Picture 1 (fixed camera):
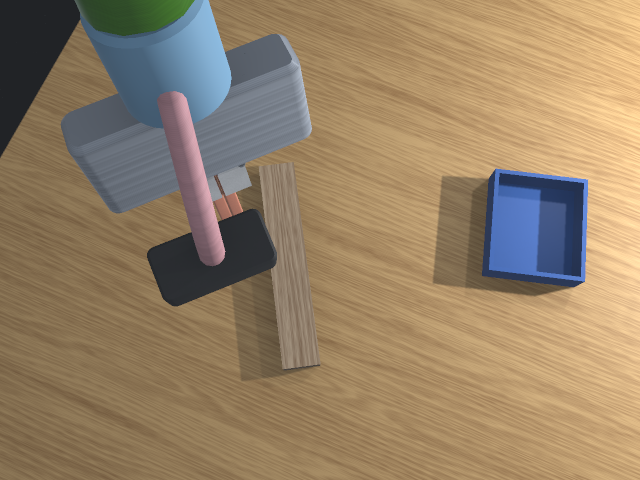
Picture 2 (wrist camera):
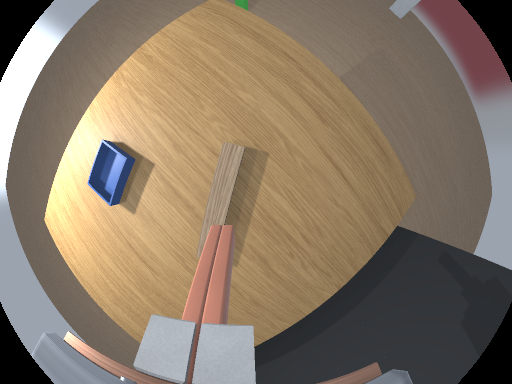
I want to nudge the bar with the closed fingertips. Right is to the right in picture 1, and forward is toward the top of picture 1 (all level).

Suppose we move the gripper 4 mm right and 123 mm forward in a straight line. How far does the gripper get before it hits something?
All the way
